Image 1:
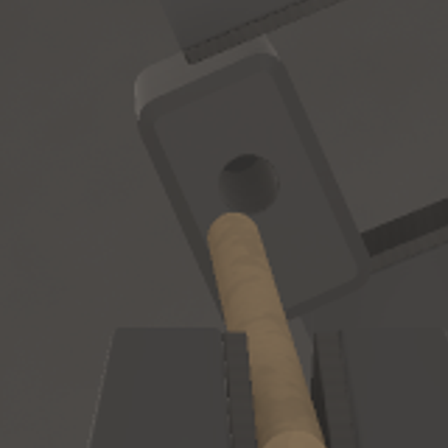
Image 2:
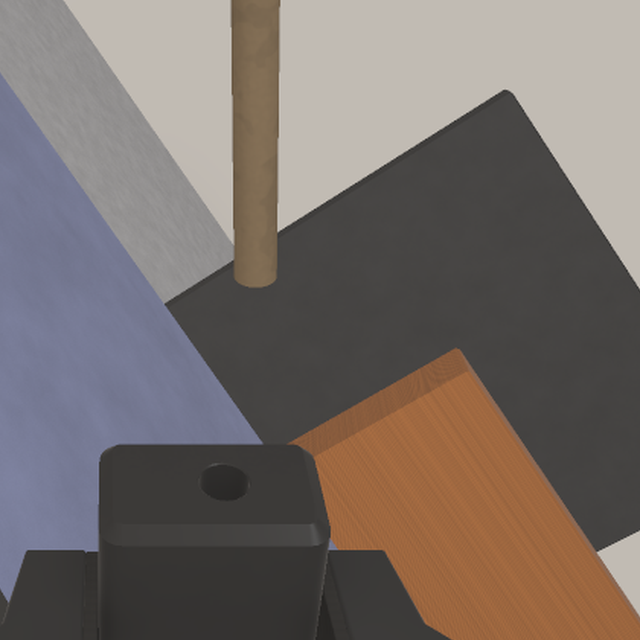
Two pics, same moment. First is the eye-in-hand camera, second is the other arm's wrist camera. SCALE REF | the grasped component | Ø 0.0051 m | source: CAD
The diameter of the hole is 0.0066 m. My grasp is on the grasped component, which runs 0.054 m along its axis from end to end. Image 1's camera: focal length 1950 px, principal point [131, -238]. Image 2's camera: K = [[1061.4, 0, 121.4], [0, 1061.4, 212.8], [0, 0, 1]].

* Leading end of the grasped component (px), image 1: [233, 238]
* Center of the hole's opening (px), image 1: [248, 185]
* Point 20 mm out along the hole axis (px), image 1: [262, 224]
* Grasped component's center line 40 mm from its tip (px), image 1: [274, 391]
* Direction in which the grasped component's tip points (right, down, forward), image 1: [-0.03, -0.05, 1.00]
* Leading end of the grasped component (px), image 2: [255, 275]
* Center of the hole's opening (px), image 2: [224, 481]
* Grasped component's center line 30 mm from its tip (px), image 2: [255, 35]
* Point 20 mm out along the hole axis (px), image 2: [233, 358]
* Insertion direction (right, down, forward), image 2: [-0.01, 0.87, 0.49]
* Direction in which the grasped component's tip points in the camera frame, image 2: [0.06, 0.87, 0.48]
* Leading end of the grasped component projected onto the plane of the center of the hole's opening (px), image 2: [239, 465]
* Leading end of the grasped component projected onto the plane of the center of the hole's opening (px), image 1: [216, 177]
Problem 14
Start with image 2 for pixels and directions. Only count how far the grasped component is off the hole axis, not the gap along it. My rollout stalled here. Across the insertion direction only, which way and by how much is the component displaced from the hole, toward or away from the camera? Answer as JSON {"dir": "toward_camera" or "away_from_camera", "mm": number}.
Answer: {"dir": "away_from_camera", "mm": 3}
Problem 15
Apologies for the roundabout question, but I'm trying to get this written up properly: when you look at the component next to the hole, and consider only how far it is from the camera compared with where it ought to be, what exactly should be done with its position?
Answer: Move it closer to the camera
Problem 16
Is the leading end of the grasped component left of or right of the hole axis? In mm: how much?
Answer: Right, 2 mm
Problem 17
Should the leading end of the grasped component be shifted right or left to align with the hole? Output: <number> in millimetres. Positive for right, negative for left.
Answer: -2
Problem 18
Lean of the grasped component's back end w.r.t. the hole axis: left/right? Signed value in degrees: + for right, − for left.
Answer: -4
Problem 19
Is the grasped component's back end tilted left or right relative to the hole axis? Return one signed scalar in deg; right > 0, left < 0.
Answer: -4
